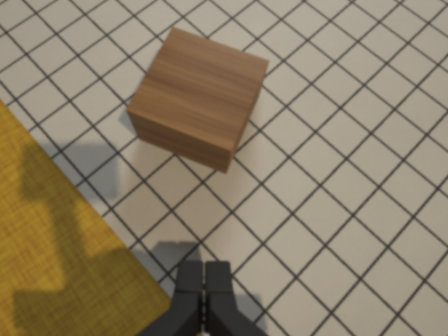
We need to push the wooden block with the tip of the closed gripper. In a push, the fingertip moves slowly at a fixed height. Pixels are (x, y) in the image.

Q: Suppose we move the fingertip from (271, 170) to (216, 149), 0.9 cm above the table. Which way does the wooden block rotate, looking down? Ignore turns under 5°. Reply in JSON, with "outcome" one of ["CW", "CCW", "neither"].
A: {"outcome": "CW"}
